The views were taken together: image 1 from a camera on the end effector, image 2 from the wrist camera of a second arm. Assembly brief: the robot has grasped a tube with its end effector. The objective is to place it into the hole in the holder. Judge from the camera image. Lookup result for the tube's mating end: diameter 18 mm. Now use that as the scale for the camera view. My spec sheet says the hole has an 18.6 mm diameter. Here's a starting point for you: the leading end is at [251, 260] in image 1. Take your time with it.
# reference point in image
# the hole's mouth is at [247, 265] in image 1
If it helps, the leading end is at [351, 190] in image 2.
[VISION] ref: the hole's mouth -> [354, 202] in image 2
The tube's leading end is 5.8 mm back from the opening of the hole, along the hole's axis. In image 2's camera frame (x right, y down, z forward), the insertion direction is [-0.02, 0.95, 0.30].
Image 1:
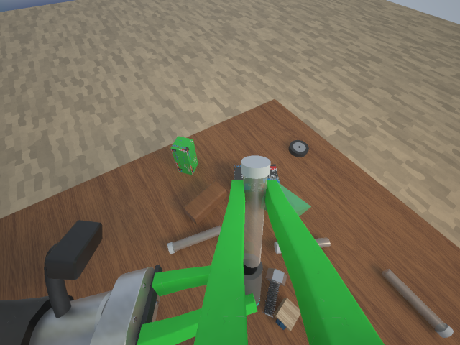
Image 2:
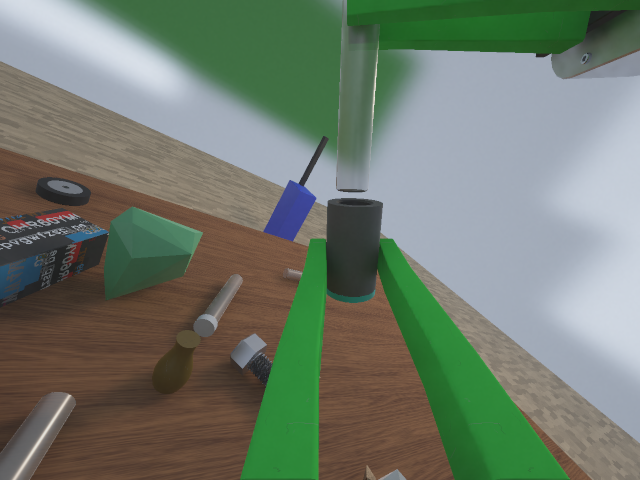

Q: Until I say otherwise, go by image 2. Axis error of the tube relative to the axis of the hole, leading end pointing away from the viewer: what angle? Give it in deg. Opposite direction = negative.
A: 0
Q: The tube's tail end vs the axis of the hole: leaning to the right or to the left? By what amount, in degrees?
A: 0 degrees
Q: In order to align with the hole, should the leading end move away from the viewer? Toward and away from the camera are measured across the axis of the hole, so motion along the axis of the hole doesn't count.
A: No
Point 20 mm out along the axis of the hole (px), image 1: [248, 252]
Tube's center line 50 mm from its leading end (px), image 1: [253, 223]
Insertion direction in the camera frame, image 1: [0.02, 0.88, 0.48]
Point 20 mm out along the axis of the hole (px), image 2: [357, 164]
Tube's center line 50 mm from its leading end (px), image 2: [357, 90]
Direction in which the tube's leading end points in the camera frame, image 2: [-0.02, 0.95, 0.30]
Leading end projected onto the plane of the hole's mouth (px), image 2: [351, 200]
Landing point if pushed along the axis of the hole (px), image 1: [251, 264]
